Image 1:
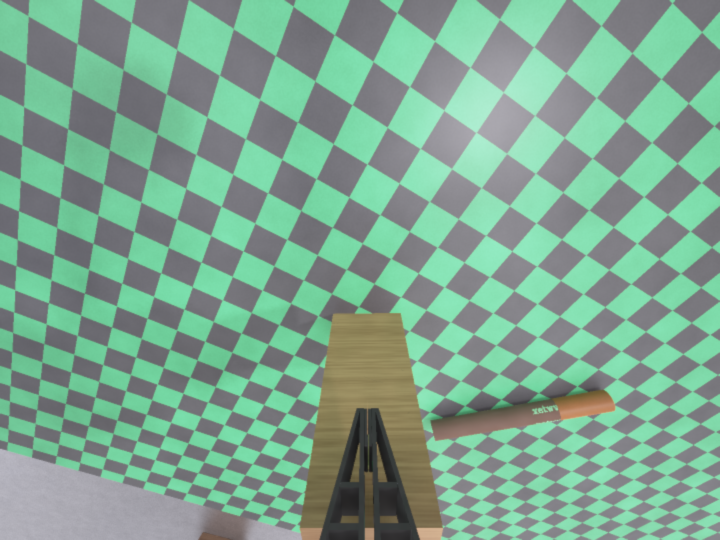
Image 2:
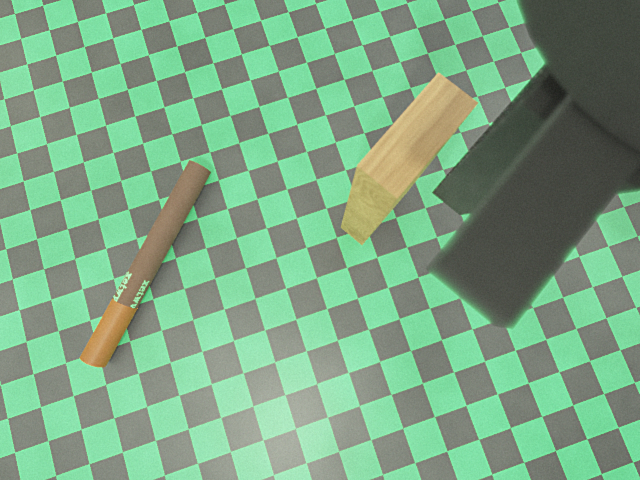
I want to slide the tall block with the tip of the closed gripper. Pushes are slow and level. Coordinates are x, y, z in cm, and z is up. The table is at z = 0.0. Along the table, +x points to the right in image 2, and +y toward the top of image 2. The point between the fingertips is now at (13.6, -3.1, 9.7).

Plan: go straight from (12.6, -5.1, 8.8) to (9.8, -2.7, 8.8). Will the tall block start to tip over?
Yes.
